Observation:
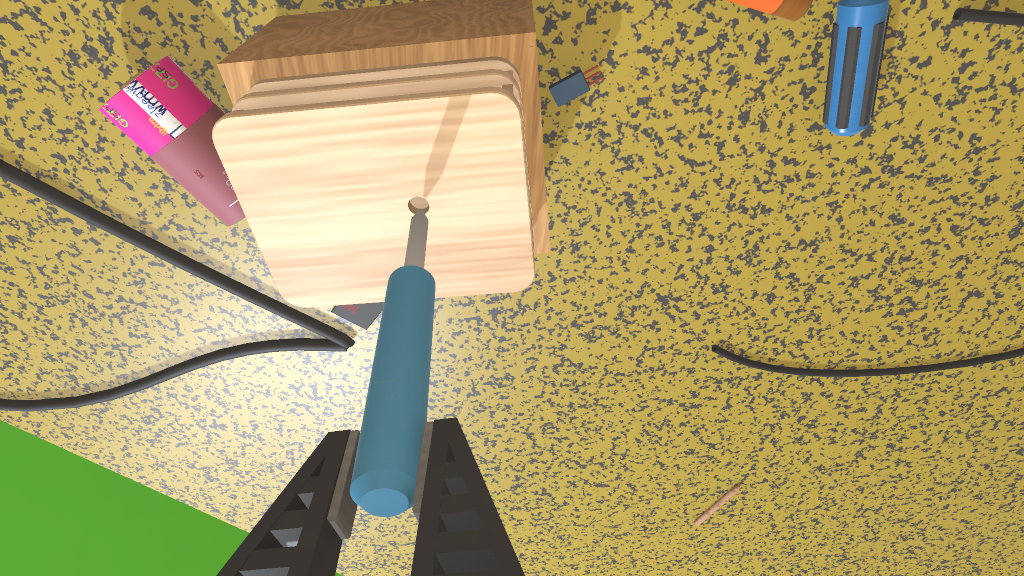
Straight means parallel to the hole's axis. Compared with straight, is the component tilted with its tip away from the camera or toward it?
It's tilted with its tip away from the camera.
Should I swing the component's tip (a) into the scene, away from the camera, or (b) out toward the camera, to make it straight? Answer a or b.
b
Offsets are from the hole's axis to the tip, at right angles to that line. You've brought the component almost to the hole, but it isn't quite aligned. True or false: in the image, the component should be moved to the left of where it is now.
True
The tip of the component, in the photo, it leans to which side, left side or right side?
left
